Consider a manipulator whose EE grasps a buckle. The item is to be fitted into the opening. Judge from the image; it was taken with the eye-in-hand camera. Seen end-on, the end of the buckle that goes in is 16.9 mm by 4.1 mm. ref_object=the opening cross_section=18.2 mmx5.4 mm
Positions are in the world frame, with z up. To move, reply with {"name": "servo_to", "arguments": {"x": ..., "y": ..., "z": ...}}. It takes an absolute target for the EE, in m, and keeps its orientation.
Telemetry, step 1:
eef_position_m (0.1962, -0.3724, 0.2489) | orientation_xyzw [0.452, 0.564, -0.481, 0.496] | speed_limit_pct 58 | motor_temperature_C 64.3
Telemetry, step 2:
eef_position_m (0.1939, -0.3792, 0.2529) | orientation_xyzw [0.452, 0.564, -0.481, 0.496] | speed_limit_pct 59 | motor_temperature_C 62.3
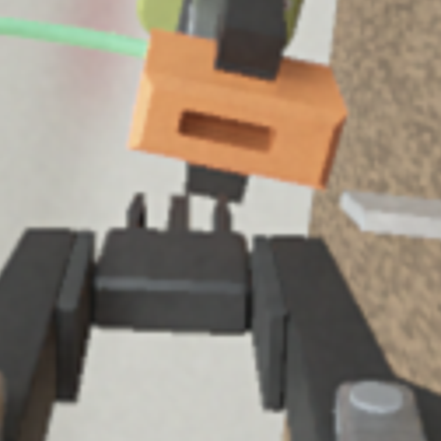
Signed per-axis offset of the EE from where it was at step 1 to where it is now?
(-0.0023, -0.0068, 0.0040)
